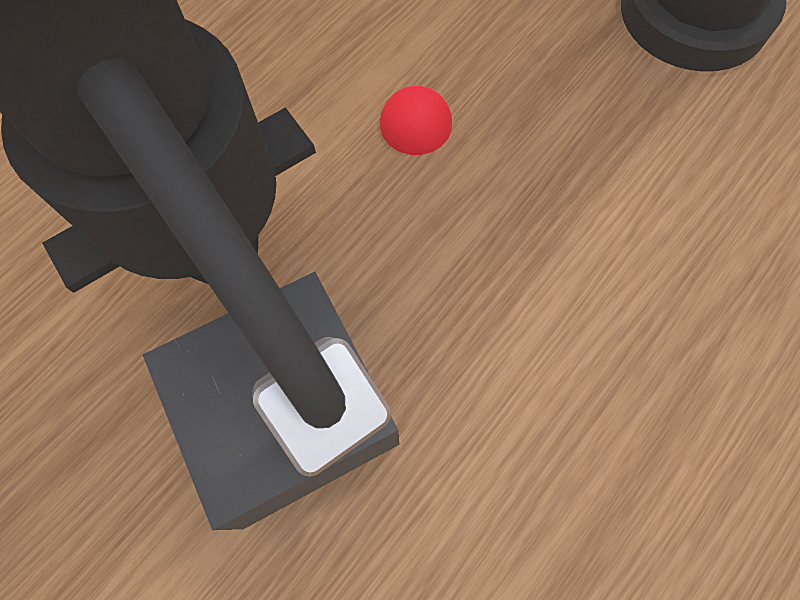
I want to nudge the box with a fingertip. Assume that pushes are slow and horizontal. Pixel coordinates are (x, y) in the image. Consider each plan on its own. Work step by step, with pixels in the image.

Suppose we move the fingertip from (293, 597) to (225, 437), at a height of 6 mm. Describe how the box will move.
Center of mass: (278, 402)
Looking along the push, its line passes 30 mm left of the center of mass.
Pushing on the left turns it clockwise.
Answer: It slides, and turns clockwise by about 30° (seen from above).

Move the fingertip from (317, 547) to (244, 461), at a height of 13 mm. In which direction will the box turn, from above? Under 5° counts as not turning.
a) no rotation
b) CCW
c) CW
Center of mass: (278, 402)
Looking along the push, its line passes 28 mm left of the center of mass.
Pushing on the left turns it clockwise.
Answer: c

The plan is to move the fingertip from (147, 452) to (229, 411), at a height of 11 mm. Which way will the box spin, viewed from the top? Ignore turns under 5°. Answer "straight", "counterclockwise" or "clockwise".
Center of mass: (278, 402)
Looking along the push, its line passes 10 mm left of the center of mass.
Pushing on the left turns it clockwise.
Answer: clockwise

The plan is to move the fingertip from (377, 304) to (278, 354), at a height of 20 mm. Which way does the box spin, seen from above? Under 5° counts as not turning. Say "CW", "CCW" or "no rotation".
Center of mass: (278, 402)
Looking along the push, its line passes 21 mm right of the center of mass.
Pushing on the right turns it counterclockwise.
Answer: CCW

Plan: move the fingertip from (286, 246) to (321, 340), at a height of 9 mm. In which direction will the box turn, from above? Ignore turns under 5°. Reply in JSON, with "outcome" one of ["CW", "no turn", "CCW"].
Center of mass: (278, 402)
Looking along the push, its line passes 27 mm left of the center of mass.
Pushing on the left turns it clockwise.
Answer: {"outcome": "CW"}

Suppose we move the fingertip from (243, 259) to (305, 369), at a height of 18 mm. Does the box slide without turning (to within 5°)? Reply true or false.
Center of mass: (278, 402)
Looking along the push, its line passes 17 mm left of the center of mass.
Pushing on the left turns it clockwise.
Answer: false
